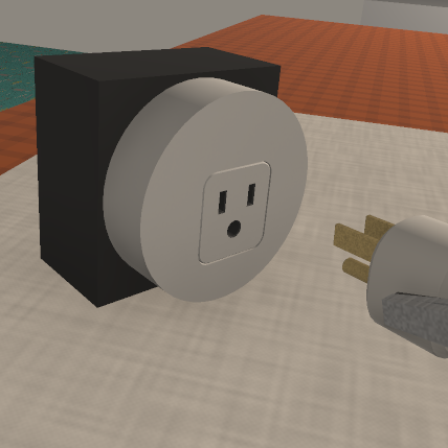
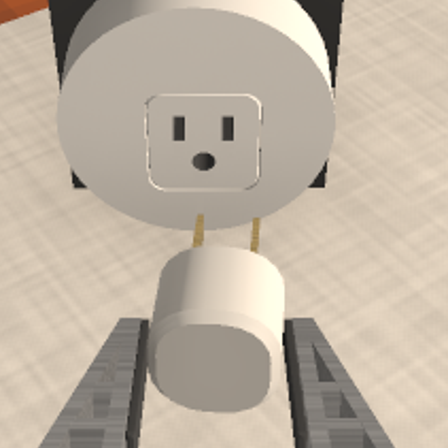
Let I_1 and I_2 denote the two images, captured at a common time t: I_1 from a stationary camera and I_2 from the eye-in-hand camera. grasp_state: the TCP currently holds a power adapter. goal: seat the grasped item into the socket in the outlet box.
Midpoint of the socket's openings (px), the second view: (203, 144)
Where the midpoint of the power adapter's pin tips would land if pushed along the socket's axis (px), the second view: (227, 132)
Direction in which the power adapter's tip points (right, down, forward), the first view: [-0.58, -0.28, 0.76]
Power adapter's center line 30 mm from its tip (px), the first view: (440, 287)
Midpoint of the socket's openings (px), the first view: (235, 212)
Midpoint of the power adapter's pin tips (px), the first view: (348, 245)
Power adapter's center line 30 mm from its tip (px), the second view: (217, 335)
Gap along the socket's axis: 41 mm

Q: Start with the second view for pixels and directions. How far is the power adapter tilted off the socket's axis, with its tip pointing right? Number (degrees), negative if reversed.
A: 5

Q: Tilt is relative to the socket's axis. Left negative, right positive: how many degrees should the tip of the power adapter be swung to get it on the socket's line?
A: -5°
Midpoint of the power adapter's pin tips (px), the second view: (228, 242)

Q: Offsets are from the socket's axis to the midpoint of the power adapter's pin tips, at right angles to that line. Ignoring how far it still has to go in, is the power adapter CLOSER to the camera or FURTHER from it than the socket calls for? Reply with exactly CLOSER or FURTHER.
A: CLOSER

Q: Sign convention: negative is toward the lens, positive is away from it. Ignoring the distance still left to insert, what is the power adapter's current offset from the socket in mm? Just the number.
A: -4
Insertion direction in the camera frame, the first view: [-0.65, -0.33, 0.69]
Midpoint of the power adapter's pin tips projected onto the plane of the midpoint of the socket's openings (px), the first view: (250, 198)
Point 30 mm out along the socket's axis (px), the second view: (202, 223)

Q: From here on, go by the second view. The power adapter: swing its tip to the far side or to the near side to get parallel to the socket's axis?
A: Near side

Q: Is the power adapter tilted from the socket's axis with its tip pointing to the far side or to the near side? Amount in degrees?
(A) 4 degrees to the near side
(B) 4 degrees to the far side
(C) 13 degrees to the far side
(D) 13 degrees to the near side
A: B
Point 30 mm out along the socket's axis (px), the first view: (304, 248)
